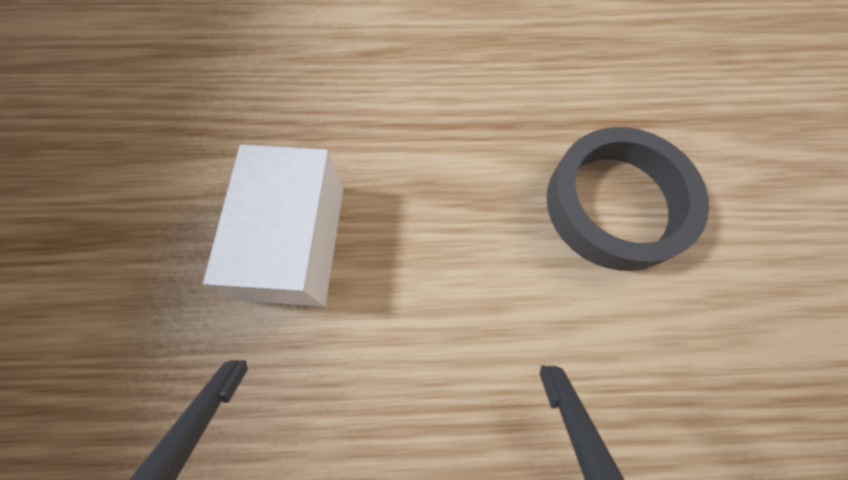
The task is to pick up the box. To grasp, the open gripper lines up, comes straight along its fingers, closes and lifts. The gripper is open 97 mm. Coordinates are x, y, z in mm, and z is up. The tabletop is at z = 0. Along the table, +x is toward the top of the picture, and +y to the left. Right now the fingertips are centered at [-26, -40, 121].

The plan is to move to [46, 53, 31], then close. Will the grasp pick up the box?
Yes

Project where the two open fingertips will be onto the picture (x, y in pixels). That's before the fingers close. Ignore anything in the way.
[180, 245] and [336, 247]

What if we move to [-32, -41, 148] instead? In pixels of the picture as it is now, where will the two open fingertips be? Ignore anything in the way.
[204, 384] and [578, 390]

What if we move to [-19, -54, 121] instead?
[291, 341] and [578, 346]

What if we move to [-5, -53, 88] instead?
[318, 314] and [542, 318]

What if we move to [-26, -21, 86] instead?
[240, 366] and [471, 370]
